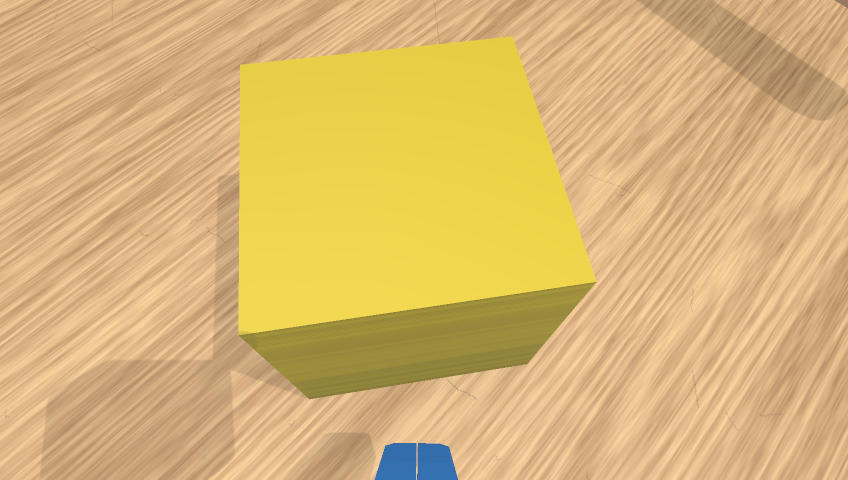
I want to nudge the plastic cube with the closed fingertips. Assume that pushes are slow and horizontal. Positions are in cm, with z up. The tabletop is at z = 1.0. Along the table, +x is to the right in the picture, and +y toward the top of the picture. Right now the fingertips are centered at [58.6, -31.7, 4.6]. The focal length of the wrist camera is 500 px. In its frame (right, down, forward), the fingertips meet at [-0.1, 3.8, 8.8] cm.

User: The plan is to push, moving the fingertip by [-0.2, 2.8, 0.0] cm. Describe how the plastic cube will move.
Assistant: It slides along with almost no turn.
